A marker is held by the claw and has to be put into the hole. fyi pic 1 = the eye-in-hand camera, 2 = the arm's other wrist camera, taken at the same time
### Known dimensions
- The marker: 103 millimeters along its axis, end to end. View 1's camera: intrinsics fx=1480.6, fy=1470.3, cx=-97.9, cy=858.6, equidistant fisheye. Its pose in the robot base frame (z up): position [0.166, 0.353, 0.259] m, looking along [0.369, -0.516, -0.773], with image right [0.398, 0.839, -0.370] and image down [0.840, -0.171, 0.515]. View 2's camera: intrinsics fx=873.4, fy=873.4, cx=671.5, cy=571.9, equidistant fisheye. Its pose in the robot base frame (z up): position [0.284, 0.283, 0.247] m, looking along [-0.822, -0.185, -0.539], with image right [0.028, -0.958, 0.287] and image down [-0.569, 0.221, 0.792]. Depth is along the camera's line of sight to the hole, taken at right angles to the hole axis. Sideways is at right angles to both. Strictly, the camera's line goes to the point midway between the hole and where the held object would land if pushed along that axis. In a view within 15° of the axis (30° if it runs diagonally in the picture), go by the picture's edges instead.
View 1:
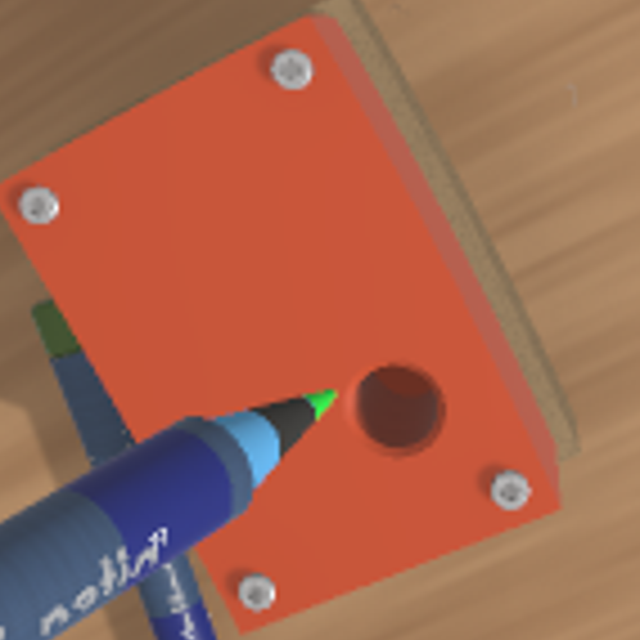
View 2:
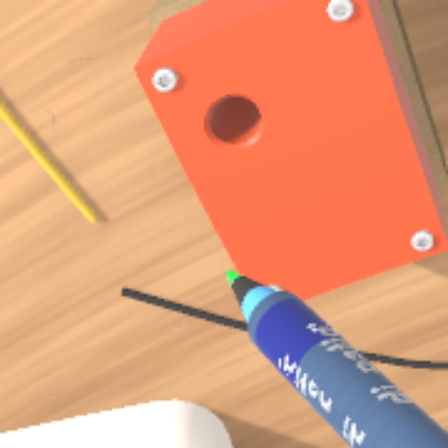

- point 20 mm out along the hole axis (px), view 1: (383, 447)
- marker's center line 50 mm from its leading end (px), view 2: (353, 397)
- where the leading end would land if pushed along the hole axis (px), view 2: (246, 171)
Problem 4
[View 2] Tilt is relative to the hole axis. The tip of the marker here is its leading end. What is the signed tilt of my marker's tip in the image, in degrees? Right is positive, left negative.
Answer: -25°
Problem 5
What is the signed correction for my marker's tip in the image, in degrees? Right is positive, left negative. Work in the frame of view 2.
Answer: 25°
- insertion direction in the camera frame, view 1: [0.37, -0.52, 0.77]
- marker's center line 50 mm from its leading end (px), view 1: (12, 589)
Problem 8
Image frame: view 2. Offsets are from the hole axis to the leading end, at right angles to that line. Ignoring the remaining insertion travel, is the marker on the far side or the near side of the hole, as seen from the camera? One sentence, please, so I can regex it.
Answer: It is on the far side.
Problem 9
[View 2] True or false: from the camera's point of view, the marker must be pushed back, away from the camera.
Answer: False
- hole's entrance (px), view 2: (234, 122)
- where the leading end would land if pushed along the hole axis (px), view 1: (366, 320)
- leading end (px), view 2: (228, 272)
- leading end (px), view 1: (332, 393)
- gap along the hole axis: 42.7 mm
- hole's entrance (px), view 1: (394, 409)
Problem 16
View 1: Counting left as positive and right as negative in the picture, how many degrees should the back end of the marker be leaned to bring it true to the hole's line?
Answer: -26°
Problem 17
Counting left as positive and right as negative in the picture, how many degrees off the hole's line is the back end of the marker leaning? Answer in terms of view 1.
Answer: 26°
